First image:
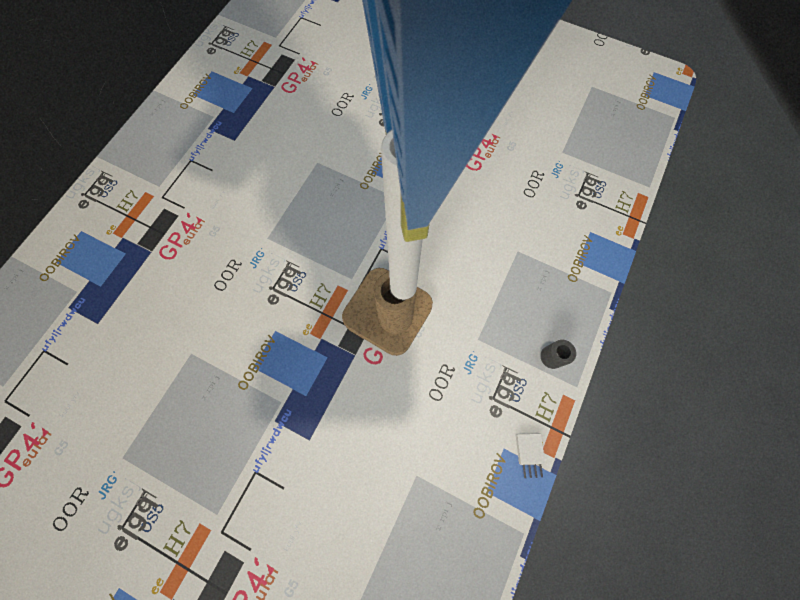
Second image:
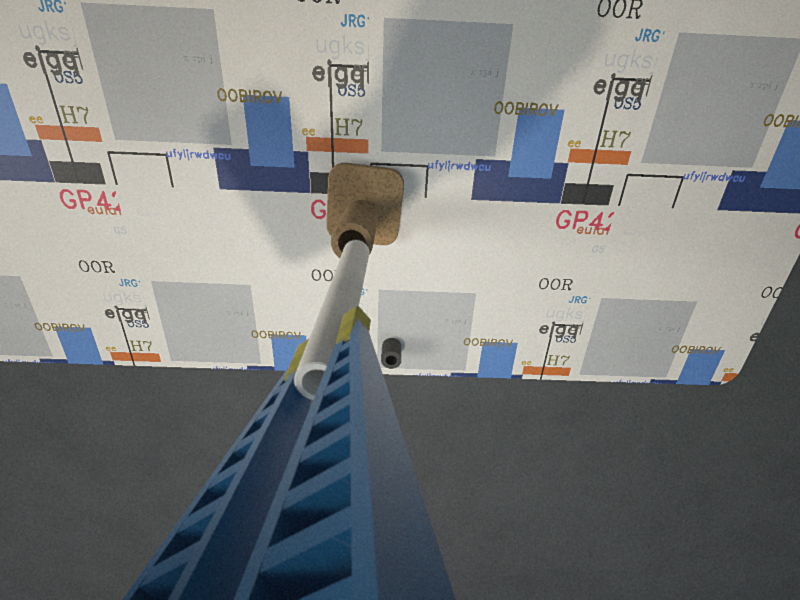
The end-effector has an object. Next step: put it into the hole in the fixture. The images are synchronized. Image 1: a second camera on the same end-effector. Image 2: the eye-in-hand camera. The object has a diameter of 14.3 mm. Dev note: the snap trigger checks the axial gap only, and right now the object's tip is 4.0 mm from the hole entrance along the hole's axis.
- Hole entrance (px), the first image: (394, 290)
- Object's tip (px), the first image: (403, 286)
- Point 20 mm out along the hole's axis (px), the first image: (394, 277)
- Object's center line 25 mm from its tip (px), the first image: (404, 269)
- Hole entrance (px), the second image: (351, 243)
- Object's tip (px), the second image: (356, 252)
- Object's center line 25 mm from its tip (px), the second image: (351, 269)
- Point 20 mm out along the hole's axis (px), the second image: (347, 255)
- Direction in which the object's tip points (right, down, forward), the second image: [0.00, -0.44, 0.90]
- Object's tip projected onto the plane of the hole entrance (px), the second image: (357, 250)
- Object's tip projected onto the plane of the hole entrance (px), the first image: (403, 289)
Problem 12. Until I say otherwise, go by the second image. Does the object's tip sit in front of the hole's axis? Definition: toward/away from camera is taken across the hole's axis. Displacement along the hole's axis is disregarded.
No
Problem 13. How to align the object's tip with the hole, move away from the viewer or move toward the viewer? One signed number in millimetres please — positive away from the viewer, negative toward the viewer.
-3
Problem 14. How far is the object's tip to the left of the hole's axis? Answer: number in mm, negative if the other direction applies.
-4
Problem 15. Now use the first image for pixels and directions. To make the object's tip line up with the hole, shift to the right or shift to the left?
Left
